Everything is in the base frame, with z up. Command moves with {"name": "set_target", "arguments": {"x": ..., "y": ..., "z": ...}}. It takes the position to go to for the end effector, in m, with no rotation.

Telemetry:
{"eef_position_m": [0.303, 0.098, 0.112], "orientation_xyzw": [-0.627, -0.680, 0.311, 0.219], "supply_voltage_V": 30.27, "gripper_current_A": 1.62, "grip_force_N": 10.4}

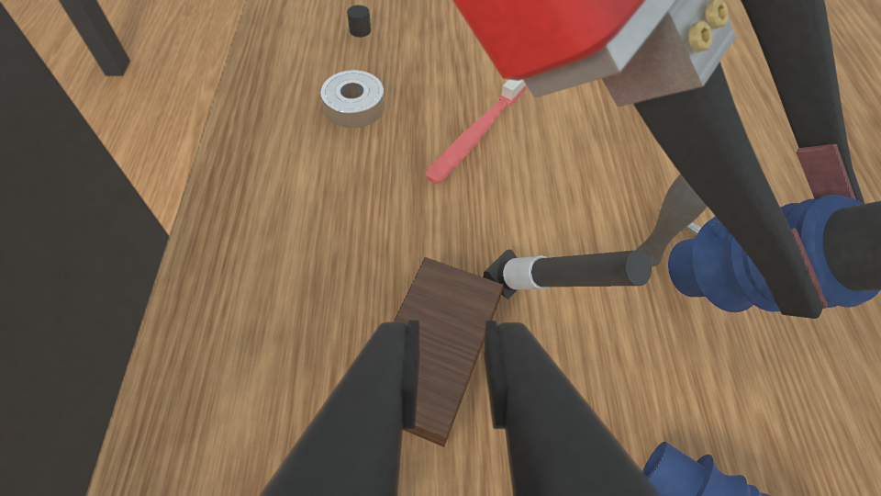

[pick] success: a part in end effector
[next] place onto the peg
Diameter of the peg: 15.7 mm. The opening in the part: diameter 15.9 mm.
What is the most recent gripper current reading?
1.62 A
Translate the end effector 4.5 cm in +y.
{"name": "set_target", "arguments": {"x": 0.303, "y": 0.143, "z": 0.112}}
